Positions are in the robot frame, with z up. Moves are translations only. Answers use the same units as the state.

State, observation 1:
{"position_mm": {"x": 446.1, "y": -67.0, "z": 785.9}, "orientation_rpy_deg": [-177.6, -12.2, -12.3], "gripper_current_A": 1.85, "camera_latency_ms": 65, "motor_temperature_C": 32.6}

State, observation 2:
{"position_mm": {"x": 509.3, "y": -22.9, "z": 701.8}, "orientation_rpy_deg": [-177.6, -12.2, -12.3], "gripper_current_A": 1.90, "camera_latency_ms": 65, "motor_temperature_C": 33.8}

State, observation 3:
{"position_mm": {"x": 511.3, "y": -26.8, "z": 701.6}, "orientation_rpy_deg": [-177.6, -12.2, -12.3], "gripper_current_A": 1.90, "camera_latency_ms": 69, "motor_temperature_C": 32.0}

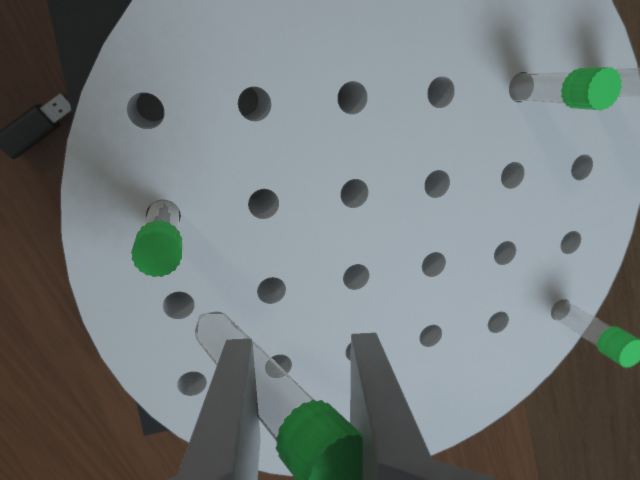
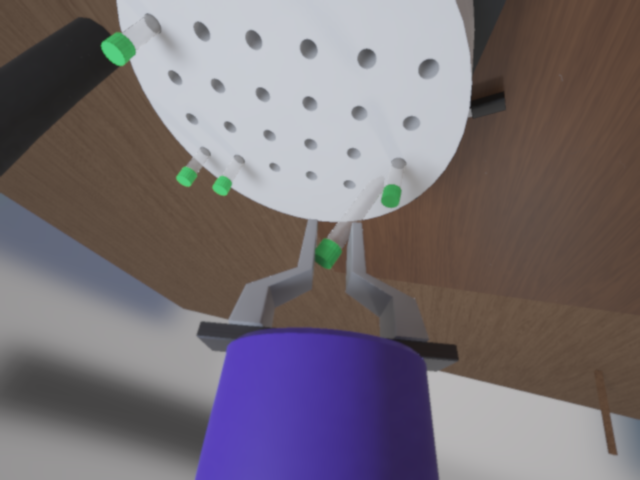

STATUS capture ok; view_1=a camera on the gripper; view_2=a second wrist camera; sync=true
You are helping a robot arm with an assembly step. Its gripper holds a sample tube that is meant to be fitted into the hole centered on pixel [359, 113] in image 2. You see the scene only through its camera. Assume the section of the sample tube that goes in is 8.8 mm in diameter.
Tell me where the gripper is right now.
{"x": 511.3, "y": -26.8, "z": 701.6}

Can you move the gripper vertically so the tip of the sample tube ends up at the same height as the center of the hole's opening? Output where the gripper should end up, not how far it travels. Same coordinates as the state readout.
{"x": 511.3, "y": -26.8, "z": 668.5}

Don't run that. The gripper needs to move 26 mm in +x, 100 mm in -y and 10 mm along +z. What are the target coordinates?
{"x": 537.3, "y": -126.8, "z": 711.6}

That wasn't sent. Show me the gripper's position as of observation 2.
{"x": 509.3, "y": -22.9, "z": 701.8}
